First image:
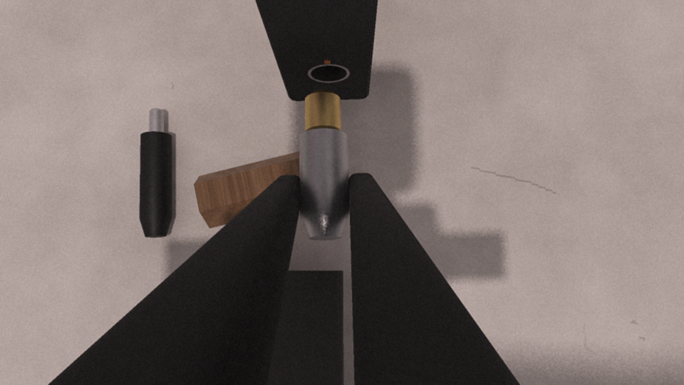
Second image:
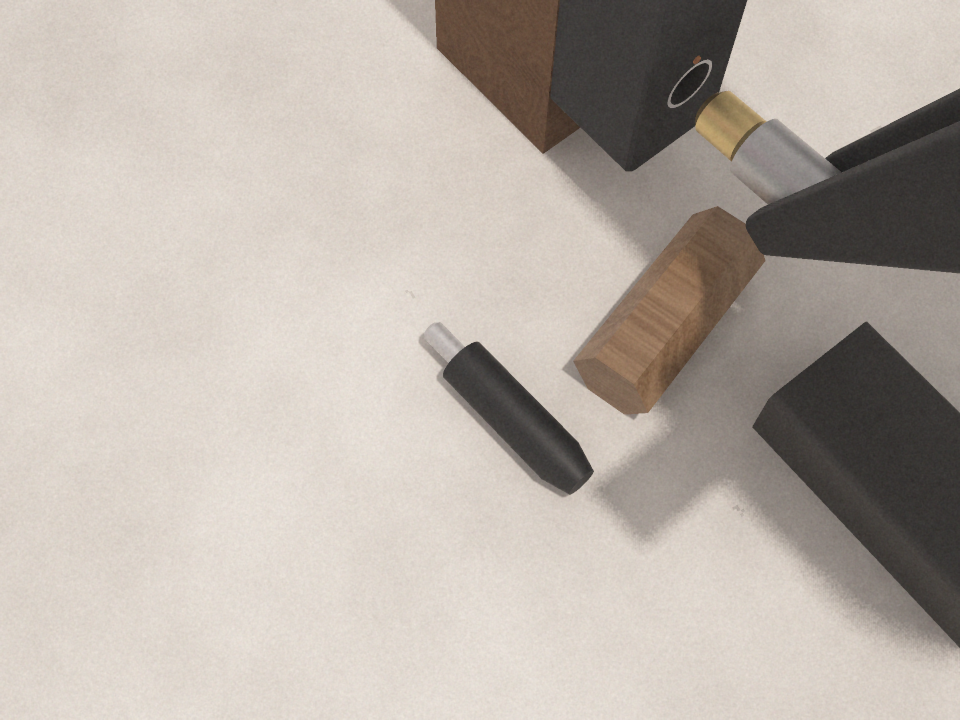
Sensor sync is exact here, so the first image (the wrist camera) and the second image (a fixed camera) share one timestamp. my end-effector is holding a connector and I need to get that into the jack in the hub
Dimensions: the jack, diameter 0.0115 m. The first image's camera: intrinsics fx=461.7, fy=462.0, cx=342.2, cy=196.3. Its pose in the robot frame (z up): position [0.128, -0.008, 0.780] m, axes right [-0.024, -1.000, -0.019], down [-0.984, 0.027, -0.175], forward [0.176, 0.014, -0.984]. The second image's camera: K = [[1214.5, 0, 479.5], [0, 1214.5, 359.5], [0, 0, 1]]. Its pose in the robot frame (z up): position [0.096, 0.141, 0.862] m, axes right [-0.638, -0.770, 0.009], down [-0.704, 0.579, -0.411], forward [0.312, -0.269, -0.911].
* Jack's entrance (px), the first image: (328, 73)
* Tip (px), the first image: (322, 95)
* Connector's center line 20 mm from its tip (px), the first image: (323, 155)
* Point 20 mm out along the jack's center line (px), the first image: (330, 134)
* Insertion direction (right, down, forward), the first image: [-0.02, -0.98, 0.18]
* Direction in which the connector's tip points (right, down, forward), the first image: [-0.03, -0.97, 0.23]
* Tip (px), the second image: (708, 107)
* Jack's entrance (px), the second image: (689, 84)
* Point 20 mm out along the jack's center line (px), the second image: (753, 142)
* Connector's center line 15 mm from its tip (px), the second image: (758, 149)
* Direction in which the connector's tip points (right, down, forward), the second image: [-0.64, -0.68, 0.36]
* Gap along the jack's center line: 8 mm
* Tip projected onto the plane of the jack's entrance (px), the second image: (684, 84)
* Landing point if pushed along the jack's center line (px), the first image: (322, 71)
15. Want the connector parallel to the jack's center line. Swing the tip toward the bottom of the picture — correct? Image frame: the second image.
No
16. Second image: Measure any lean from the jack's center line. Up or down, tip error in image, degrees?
Down 2°
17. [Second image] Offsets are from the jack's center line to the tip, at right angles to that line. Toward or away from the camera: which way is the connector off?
Toward the camera
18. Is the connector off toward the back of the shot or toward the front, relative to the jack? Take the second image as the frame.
Toward the front
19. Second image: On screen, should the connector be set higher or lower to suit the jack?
higher
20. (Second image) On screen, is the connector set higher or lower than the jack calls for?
lower
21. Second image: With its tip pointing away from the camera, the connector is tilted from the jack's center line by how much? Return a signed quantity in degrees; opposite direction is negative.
+2
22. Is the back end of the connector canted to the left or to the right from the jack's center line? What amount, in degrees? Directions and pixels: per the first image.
0°
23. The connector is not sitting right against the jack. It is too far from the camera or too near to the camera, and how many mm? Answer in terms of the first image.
Too near to the camera, by 1 mm.
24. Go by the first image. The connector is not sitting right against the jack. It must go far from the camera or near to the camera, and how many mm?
Far from the camera, by 1 mm.
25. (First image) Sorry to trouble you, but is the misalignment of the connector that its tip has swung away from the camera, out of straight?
Yes
